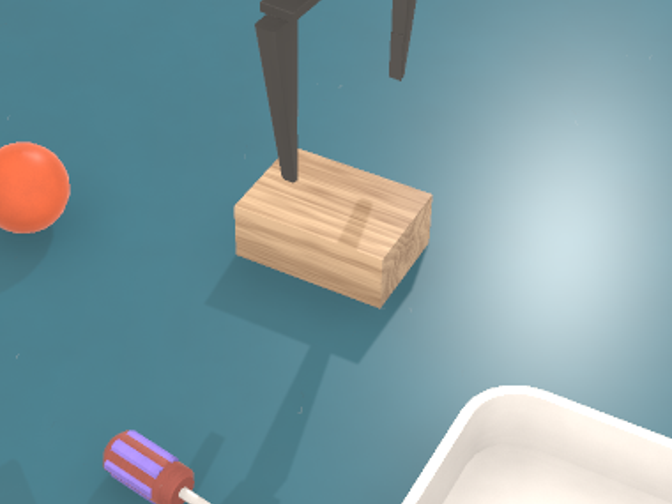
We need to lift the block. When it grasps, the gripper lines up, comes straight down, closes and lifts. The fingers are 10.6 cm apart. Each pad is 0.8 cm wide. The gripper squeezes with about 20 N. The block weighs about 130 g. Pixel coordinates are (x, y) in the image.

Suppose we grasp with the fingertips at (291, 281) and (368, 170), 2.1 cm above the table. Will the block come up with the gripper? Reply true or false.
true
